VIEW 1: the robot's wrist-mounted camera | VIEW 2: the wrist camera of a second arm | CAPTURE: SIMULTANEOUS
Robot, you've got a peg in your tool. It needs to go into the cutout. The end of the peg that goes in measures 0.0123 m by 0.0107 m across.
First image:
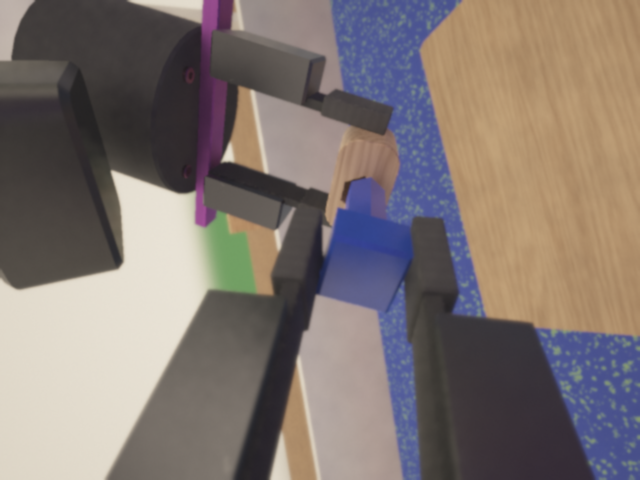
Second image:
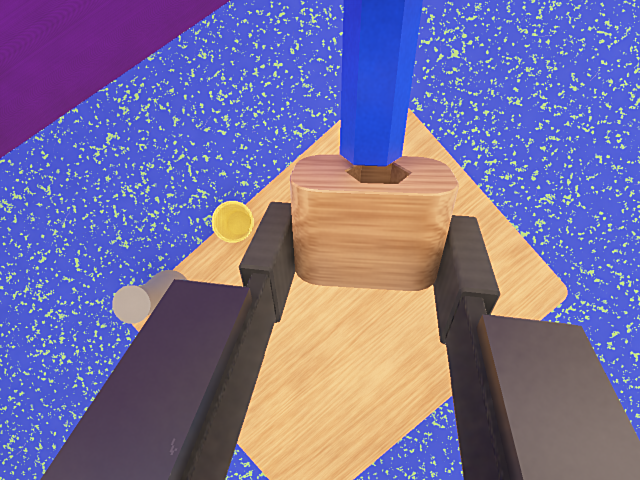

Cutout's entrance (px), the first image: (359, 194)
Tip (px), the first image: (365, 194)
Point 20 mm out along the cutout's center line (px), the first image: (357, 224)
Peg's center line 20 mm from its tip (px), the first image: (364, 225)
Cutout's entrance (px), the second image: (378, 171)
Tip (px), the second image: (370, 156)
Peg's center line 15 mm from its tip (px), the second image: (376, 73)
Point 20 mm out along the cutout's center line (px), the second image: (388, 57)
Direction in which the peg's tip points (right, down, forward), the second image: [0.01, 0.82, 0.57]
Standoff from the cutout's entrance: 2 mm
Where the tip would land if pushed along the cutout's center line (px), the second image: (369, 168)
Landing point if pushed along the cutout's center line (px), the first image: (365, 191)
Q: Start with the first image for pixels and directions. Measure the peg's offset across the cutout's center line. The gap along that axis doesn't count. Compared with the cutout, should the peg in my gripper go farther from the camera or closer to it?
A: It should go farther from the camera.
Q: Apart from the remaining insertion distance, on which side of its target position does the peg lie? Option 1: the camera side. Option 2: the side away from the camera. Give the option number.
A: 1
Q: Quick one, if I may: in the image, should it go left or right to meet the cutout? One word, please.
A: left
